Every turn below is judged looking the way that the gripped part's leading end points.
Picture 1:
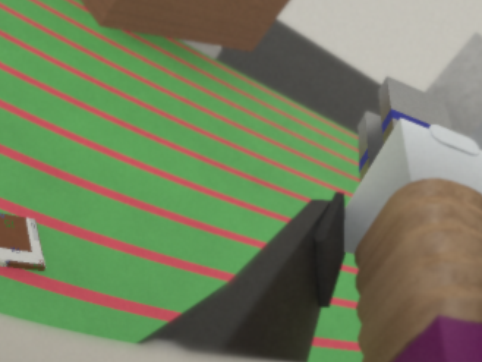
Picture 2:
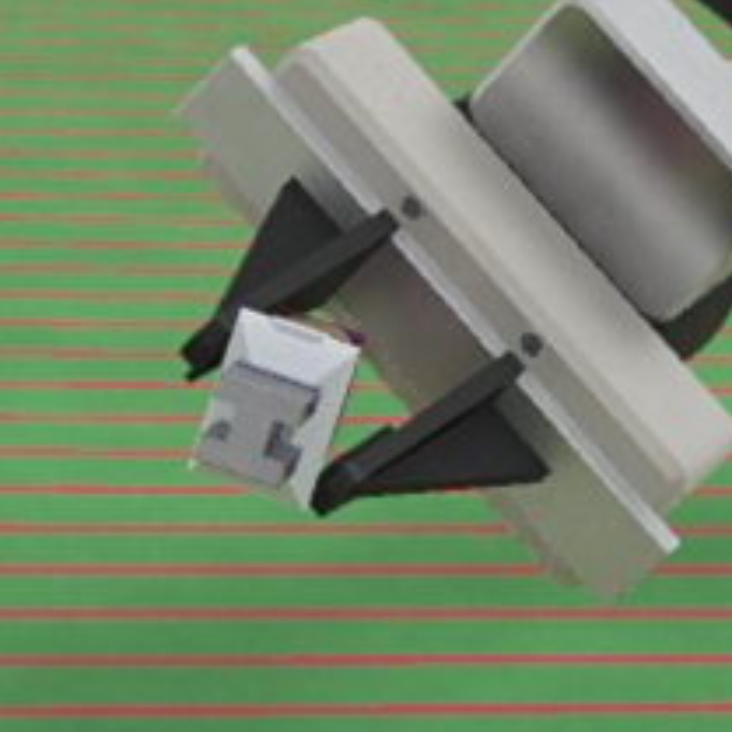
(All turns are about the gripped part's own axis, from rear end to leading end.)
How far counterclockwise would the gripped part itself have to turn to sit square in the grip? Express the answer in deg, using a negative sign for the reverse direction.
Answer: 29
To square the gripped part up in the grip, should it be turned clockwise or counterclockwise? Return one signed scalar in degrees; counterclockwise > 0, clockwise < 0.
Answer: 29
